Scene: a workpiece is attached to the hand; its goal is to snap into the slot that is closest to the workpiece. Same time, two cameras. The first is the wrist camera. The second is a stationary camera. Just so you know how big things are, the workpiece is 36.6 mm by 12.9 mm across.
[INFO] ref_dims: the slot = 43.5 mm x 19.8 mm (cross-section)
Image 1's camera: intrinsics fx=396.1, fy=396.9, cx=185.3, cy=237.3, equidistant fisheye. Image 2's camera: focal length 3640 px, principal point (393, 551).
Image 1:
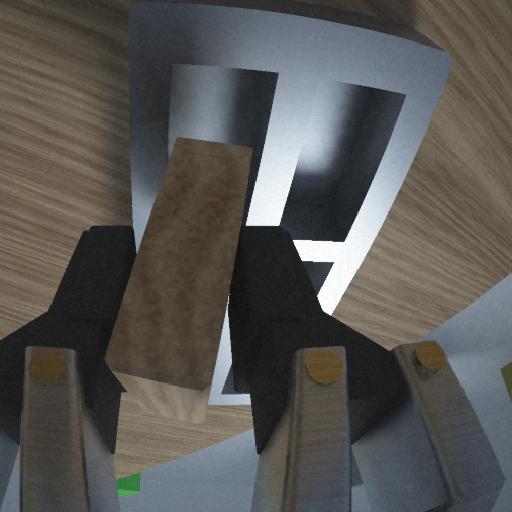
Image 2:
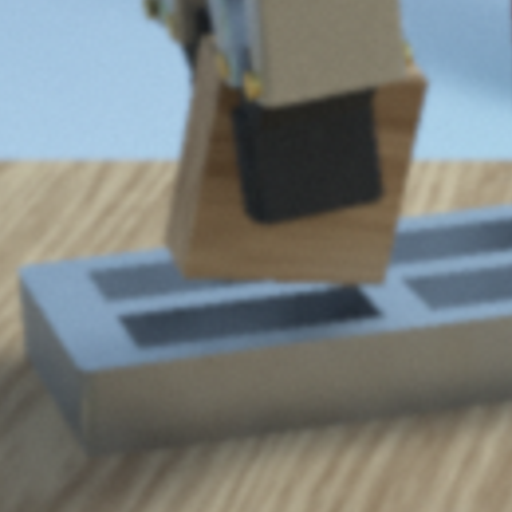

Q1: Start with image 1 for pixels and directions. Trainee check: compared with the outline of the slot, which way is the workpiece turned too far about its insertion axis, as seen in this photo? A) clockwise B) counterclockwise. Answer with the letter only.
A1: B

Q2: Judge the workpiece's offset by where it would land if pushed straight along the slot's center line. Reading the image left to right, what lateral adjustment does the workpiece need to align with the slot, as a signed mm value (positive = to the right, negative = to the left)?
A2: +0.9 mm

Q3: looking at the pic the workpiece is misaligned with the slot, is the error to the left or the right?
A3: to the left

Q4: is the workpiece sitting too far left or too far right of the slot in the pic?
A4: too far left

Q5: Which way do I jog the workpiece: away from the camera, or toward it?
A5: toward

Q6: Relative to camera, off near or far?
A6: Far

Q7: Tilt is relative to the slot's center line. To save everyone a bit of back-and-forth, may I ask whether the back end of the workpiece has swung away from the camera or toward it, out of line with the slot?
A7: Away

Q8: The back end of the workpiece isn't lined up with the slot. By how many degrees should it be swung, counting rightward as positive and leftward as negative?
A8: +13°

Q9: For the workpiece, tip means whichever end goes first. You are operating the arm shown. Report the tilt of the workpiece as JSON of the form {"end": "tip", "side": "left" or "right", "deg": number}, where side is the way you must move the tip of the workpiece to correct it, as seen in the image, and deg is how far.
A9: {"end": "tip", "side": "left", "deg": 13}

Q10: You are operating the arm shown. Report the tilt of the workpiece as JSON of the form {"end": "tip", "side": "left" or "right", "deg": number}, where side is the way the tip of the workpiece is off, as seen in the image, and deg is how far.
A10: {"end": "tip", "side": "right", "deg": 13}
